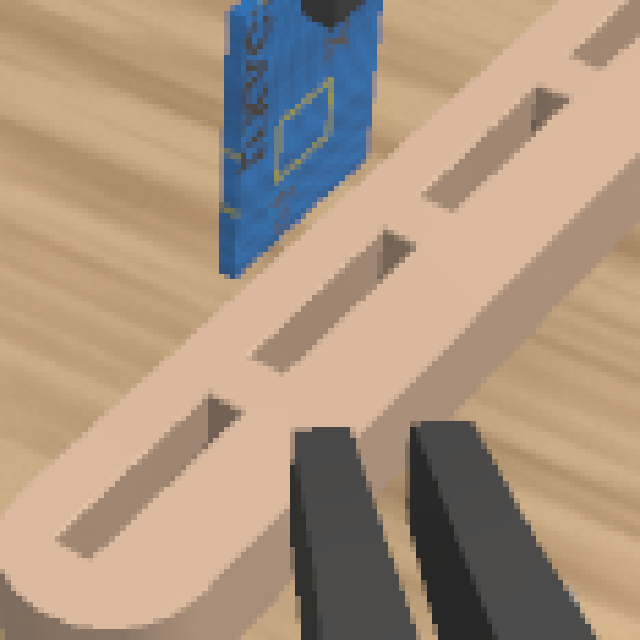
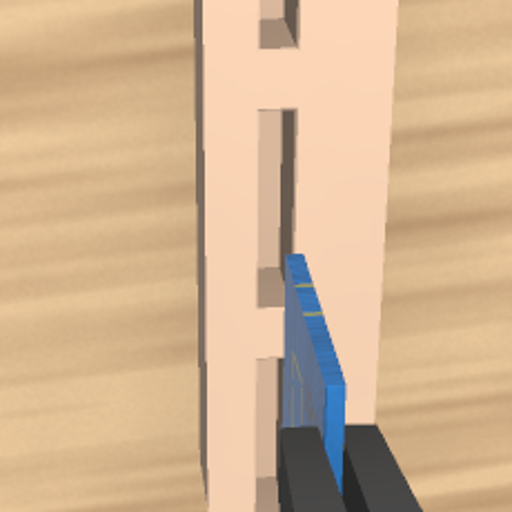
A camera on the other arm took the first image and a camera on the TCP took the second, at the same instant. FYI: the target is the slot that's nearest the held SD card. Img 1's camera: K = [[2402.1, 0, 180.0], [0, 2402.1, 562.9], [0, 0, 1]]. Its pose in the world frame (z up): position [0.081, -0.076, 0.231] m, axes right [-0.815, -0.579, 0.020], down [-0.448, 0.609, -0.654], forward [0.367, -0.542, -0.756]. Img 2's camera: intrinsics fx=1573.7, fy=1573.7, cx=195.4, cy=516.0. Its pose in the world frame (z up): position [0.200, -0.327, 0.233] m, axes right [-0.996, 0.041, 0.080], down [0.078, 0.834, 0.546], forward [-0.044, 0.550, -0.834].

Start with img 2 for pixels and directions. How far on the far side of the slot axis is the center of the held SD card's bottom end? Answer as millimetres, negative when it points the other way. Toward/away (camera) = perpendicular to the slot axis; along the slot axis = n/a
+9.0
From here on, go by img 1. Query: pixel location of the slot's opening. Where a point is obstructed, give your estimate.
[334, 298]
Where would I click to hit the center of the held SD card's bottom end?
[294, 215]
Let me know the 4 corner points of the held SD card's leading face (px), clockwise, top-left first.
[217, 272], [351, 152], [367, 160], [234, 281]
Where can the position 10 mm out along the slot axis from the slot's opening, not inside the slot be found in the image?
[341, 230]
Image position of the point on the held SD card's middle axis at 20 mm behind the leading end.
[305, 58]
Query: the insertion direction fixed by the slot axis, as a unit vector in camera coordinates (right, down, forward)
[-0.02, 0.65, 0.76]
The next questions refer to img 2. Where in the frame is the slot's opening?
[275, 213]
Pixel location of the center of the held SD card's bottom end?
[292, 346]
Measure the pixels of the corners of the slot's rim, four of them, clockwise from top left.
[259, 111], [295, 110], [291, 307], [257, 309]
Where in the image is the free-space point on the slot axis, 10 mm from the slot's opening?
[286, 245]
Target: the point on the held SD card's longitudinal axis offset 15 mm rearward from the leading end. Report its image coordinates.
[309, 408]
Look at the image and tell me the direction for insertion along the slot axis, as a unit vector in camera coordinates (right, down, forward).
[-0.08, -0.55, 0.83]
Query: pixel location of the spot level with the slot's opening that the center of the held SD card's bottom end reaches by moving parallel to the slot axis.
[273, 281]
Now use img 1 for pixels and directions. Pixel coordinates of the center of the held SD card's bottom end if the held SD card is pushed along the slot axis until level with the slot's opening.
[285, 343]
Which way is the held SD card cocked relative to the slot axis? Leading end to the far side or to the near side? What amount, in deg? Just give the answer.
near side, 0.1°
